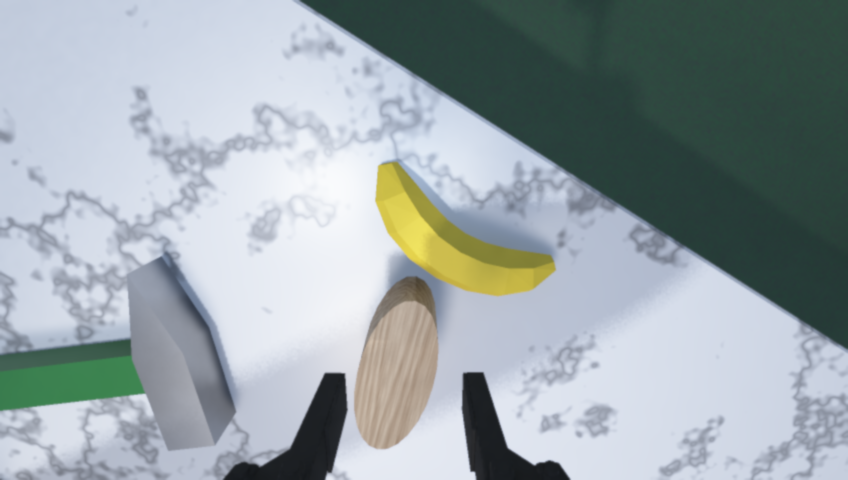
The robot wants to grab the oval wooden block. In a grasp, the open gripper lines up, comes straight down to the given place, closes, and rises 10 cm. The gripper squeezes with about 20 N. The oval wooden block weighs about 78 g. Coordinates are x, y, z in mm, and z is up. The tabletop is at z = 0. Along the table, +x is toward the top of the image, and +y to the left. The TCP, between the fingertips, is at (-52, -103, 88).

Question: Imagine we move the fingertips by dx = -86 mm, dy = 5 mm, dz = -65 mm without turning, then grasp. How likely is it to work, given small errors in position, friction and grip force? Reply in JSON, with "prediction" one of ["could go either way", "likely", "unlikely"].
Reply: {"prediction": "unlikely"}

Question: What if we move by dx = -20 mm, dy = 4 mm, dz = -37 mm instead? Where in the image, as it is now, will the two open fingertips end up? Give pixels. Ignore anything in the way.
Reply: (353, 378) and (446, 377)

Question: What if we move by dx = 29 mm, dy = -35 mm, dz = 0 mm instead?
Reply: (427, 331) and (548, 331)

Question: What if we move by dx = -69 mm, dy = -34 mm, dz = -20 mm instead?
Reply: (424, 476) and (518, 476)

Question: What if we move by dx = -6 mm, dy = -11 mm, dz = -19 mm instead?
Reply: (377, 375) and (481, 374)

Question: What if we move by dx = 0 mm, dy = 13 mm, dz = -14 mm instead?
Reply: (325, 371) and (432, 371)

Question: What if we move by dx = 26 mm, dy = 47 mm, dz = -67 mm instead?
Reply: (283, 276) and (370, 276)

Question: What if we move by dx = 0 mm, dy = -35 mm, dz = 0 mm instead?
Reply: (426, 391) and (541, 390)
